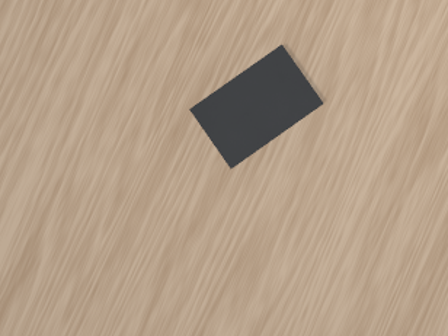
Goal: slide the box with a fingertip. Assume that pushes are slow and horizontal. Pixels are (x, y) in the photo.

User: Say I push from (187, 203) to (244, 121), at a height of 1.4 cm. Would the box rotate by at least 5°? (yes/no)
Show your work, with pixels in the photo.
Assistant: In the photo, it goes mostly up.
The center of mass is at (256, 105).
The push's line passes through the center of mass.
Pushing up, through the center of mass, slides it with almost no turn.
Answer: no
